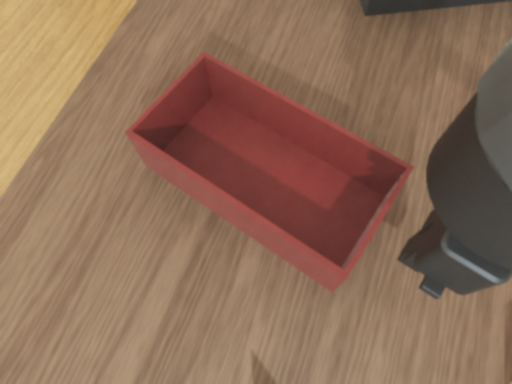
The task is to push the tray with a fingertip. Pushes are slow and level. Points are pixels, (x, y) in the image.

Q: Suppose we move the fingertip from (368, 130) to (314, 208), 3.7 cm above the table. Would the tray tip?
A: No.
